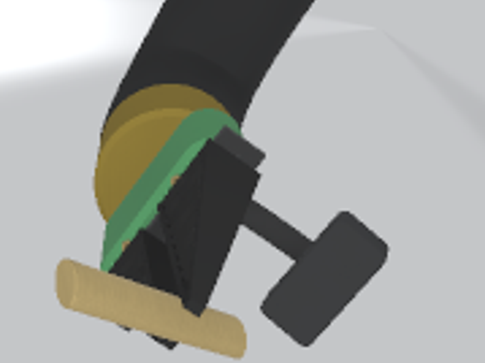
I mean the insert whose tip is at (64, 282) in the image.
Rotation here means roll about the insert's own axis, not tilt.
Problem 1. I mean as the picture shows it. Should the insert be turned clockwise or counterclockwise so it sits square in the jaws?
counterclockwise
